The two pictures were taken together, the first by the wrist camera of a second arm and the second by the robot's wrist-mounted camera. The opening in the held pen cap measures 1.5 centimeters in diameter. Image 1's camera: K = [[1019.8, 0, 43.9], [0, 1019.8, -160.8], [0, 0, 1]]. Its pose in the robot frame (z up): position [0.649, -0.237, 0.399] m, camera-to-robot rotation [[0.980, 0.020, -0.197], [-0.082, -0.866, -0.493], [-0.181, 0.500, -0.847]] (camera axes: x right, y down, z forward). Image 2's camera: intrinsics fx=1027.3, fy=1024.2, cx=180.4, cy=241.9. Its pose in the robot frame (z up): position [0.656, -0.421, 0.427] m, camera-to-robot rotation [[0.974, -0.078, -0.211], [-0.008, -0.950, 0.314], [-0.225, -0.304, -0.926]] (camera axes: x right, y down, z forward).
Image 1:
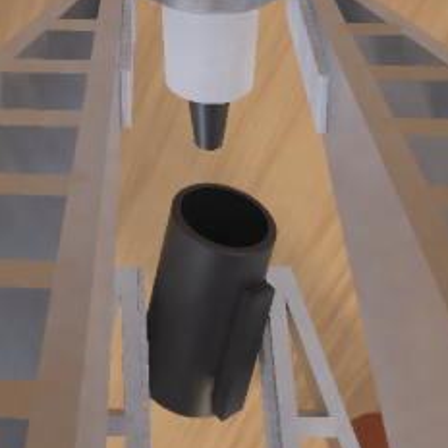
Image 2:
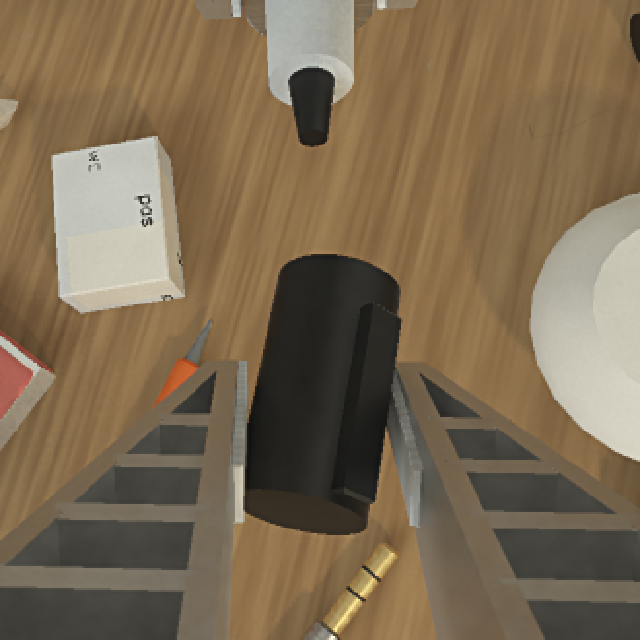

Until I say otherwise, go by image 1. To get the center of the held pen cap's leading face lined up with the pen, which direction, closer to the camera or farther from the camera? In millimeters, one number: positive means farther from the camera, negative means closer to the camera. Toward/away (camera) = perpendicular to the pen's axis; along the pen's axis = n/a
-8.9
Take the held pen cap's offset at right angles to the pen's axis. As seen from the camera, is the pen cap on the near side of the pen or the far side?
far
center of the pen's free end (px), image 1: (208, 142)
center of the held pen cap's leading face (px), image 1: (224, 216)
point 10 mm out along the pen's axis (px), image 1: (208, 197)
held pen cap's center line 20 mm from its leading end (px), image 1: (200, 310)
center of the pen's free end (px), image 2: (313, 138)
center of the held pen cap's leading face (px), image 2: (339, 283)
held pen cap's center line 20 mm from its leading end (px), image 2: (316, 409)
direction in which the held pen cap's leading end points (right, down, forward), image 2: [0.23, -0.85, 0.47]
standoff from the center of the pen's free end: 20.2 mm
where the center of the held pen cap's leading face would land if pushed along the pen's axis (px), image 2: (334, 170)
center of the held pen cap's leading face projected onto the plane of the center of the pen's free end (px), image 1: (225, 111)
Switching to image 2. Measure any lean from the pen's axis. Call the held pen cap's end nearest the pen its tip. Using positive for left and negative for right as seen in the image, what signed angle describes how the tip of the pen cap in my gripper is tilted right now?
-11°
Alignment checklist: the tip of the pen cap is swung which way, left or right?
right
